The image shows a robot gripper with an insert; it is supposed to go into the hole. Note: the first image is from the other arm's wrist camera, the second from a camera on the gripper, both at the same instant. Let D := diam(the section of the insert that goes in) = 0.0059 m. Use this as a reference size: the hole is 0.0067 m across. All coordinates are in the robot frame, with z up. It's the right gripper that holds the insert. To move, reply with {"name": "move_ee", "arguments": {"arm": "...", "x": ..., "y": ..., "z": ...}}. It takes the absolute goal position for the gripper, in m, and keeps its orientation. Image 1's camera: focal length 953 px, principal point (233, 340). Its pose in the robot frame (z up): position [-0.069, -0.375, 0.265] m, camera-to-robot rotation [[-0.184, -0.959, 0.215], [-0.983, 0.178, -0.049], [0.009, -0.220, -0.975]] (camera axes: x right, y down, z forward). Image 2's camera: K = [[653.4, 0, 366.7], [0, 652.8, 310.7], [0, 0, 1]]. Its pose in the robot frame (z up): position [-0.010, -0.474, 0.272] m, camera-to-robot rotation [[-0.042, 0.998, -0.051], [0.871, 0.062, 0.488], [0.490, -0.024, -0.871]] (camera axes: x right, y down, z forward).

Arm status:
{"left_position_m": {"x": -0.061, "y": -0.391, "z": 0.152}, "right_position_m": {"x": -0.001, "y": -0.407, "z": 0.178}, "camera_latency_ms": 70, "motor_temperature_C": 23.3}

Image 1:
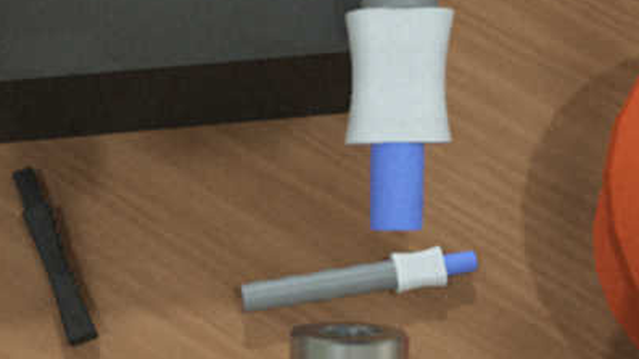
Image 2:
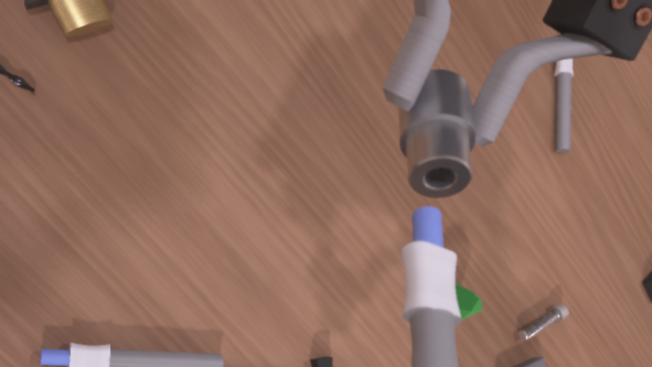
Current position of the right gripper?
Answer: {"x": -0.001, "y": -0.407, "z": 0.178}

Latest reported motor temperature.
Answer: 23.3 C

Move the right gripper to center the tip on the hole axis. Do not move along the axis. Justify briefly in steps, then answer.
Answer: Now at {"x": -0.001, "y": -0.407, "z": 0.178}
Move by {"x": 0.001, "y": 0.005, "z": -0.001}
x: -0.001 + 0.001 = 0.000
y: -0.407 + 0.005 = -0.402
z: 0.178 - 0.001 = 0.177
Final answer: {"name": "move_ee", "arguments": {"arm": "right", "x": 0.000, "y": -0.402, "z": 0.177}}
